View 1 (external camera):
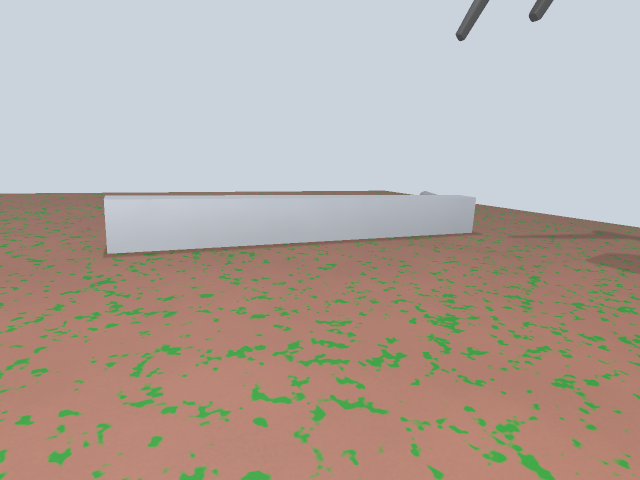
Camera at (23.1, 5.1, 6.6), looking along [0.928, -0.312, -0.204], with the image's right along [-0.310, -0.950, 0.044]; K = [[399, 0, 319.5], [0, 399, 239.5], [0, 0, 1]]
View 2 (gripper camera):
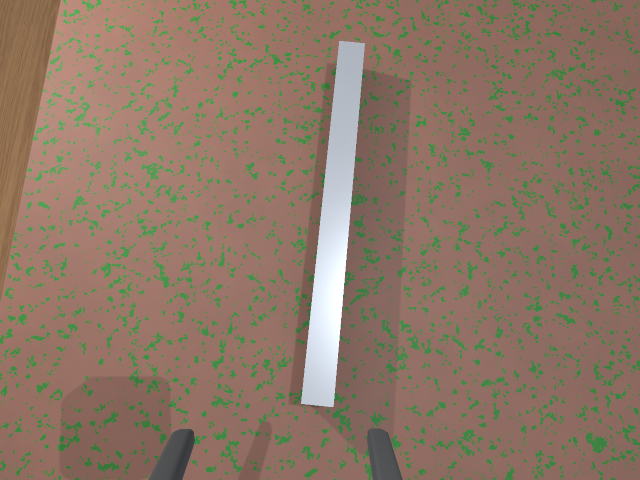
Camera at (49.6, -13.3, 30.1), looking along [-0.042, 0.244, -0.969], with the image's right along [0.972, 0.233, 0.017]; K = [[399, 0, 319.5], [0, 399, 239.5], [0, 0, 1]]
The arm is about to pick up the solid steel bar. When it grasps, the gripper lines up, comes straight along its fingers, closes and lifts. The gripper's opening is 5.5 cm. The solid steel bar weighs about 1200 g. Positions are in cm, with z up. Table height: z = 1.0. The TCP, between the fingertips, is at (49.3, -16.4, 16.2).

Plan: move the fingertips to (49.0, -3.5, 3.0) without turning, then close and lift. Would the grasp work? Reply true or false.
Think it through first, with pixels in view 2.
Open fingertips: (299, 202) and (375, 203)
Their height above the table: 2.0 cm
Way in: clear.
The fingers overlap it by 1.4 cm from their tips.
Width at the pads: 2.0 cm
Once gripped, the pads press on it about 5° from head-on.
Weight: about 1200 g
Center of mass: (335, 209)
The pads can hold that.
Answer: true
